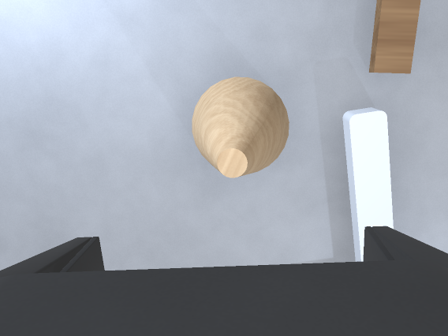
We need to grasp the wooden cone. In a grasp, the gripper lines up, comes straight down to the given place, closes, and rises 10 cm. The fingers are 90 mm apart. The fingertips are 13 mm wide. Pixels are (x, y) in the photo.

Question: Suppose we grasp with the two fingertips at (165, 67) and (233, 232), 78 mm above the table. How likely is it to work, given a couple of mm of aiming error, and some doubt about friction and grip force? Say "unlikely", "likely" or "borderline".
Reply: unlikely
